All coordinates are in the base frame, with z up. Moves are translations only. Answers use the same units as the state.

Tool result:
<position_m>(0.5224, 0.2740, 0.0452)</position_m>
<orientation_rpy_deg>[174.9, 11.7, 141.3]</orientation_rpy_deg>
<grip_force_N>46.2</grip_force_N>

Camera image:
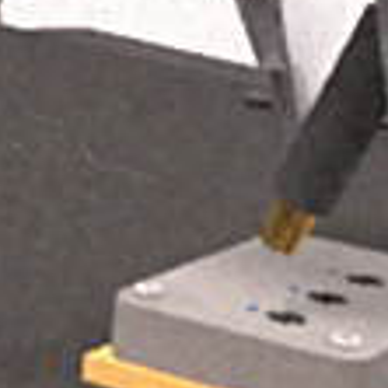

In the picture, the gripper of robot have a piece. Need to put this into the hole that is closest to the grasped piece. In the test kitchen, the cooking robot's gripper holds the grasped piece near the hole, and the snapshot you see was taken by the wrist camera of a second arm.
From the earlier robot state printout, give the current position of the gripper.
(0.5224, 0.2740, 0.0452)
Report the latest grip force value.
46.2 N
